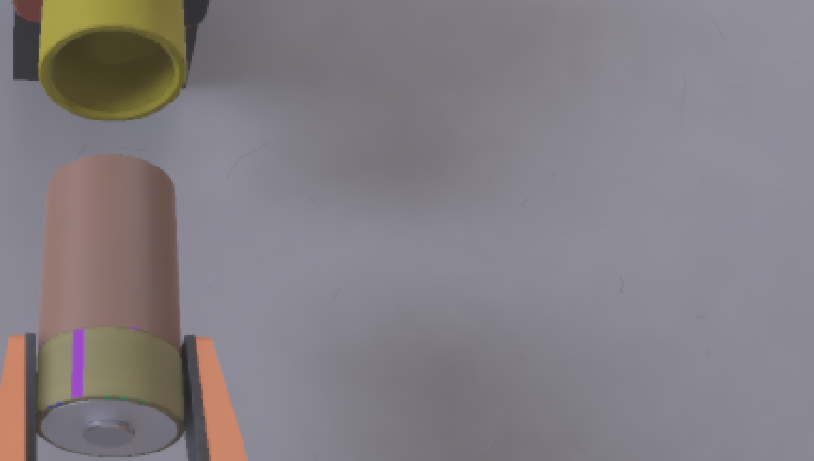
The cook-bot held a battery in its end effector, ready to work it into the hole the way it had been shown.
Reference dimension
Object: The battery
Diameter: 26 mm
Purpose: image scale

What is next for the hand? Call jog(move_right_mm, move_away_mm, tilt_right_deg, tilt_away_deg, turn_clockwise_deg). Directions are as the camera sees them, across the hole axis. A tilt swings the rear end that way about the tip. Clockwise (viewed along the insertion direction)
jog(0.3, -0.4, 0, 0, 0)
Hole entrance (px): [112, 76]
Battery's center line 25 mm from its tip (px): [109, 300]
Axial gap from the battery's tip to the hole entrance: 30.6 mm
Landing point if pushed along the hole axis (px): [111, 77]
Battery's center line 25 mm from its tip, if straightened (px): [109, 301]
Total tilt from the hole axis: 0.3°
